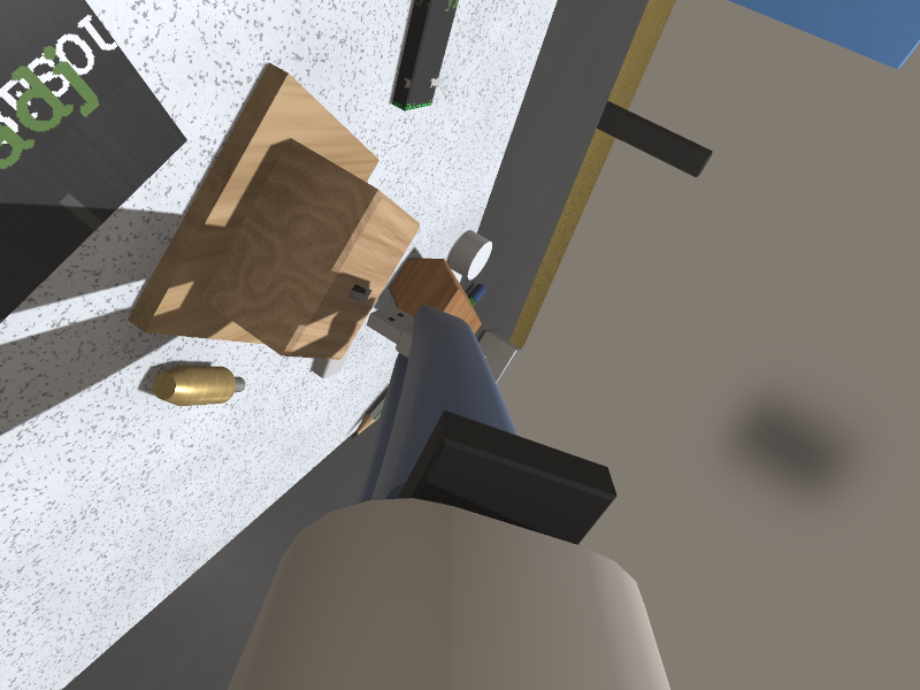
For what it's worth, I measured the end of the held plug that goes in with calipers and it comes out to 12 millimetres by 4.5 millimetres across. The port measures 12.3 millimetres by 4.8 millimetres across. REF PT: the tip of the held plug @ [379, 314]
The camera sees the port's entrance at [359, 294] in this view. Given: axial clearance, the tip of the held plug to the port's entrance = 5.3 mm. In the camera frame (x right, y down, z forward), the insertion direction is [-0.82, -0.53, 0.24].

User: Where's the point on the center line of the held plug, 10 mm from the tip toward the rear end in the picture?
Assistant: [405, 330]
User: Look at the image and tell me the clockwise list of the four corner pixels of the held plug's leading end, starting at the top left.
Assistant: [370, 312], [391, 303], [387, 315], [365, 325]
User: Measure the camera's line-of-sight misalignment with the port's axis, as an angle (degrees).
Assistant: 65
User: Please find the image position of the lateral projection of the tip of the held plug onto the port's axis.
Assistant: [373, 303]
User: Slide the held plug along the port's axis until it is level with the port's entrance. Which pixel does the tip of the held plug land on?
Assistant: [365, 305]
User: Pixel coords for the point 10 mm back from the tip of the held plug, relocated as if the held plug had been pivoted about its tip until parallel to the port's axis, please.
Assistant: [405, 331]
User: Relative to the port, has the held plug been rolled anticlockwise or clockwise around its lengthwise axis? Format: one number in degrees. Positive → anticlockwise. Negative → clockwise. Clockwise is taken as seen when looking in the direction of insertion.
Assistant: 23
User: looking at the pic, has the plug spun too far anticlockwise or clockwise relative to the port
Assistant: anticlockwise
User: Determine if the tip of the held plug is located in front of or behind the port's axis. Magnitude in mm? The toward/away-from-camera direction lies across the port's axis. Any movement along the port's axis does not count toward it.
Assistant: 7.9 mm behind
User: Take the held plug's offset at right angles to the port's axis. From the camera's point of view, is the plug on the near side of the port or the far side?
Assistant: The far side.
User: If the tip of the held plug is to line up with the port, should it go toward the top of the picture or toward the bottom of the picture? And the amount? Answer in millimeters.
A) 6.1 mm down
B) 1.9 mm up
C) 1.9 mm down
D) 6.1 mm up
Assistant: B
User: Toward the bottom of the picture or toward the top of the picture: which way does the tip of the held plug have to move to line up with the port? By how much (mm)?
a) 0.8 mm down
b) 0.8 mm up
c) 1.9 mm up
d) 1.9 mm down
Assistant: c
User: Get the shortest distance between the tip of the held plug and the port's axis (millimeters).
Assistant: 8.1
